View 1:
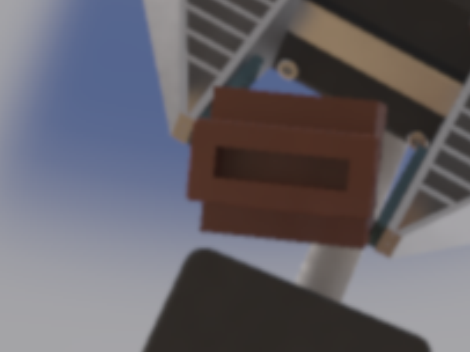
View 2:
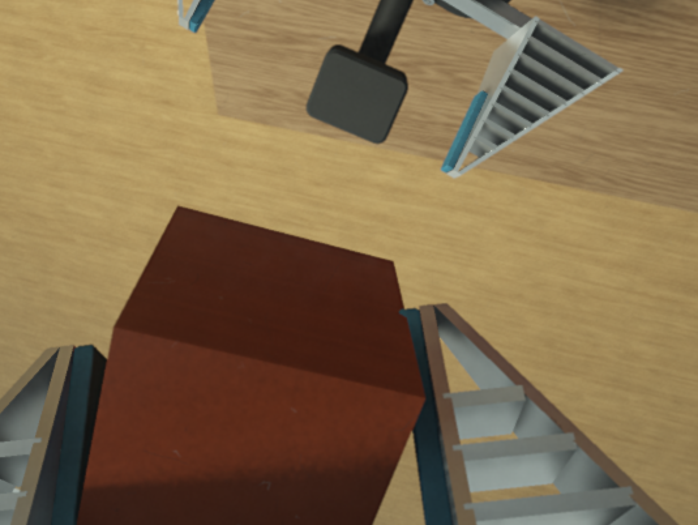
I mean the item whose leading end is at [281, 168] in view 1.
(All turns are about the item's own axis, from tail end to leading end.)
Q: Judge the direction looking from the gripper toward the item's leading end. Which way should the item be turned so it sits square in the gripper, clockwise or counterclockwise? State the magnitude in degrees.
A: 23° counterclockwise
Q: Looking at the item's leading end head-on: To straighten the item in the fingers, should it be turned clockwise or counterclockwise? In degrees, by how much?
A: 23° clockwise
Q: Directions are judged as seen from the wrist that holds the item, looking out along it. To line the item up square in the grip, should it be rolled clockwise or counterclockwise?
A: counterclockwise
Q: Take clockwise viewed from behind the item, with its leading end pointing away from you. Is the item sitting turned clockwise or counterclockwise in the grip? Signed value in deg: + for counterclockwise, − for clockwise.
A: -23
